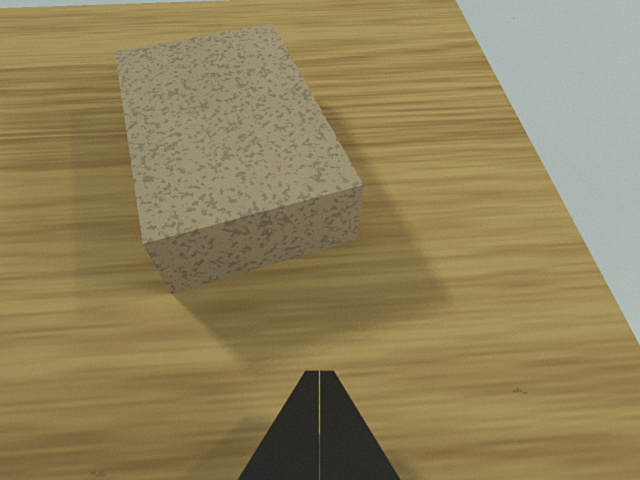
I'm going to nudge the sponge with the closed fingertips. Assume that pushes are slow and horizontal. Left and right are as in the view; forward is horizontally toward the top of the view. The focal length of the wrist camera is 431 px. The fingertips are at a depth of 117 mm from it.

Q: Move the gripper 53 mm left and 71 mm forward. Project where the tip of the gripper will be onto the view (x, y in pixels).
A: [174, 201]

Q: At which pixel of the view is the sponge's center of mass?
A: [228, 139]

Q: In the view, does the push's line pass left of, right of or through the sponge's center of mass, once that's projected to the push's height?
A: Left of it

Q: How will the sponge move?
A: It slides, and turns clockwise by about 20° (seen from above).

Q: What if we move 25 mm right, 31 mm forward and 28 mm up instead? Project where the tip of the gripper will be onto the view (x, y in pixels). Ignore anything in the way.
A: [415, 246]

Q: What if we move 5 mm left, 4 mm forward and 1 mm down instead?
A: [300, 386]
